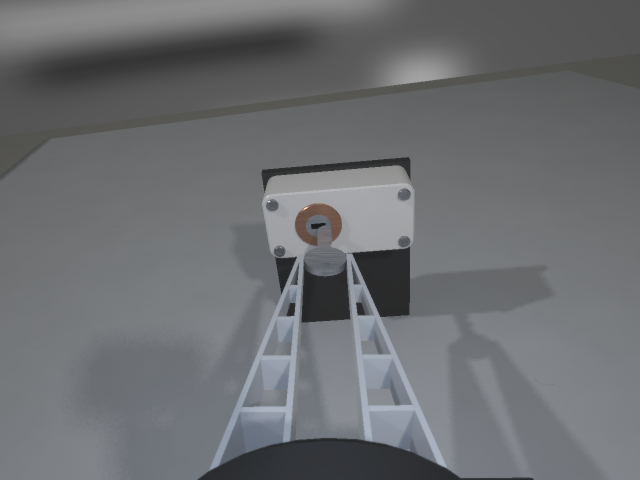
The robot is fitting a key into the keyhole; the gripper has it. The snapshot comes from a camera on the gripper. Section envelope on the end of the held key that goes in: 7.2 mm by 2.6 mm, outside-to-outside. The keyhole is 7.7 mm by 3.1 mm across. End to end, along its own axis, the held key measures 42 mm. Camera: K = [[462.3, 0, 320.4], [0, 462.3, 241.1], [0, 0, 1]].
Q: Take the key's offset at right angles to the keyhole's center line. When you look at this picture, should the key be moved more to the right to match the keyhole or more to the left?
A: left
